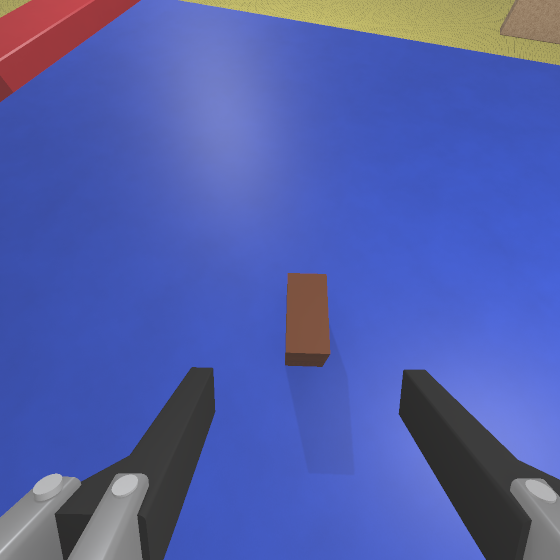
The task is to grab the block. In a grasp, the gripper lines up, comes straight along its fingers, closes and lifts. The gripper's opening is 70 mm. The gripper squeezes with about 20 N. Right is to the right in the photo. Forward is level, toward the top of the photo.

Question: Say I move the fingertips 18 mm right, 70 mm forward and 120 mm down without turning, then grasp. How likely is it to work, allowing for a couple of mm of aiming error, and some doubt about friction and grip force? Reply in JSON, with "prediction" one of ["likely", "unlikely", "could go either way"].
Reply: {"prediction": "likely"}

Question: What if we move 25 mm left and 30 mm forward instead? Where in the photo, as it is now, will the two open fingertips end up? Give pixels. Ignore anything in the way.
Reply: [161, 315] and [326, 317]

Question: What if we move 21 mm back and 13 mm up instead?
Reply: [198, 459] and [430, 462]

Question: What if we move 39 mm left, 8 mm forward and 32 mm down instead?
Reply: [150, 381] and [293, 382]

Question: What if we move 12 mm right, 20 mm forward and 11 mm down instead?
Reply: [252, 346] and [411, 348]

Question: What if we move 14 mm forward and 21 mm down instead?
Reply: [226, 364] and [377, 365]

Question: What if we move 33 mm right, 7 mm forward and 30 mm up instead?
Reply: [307, 353] and [545, 355]

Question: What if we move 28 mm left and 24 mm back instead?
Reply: [125, 465] and [332, 468]
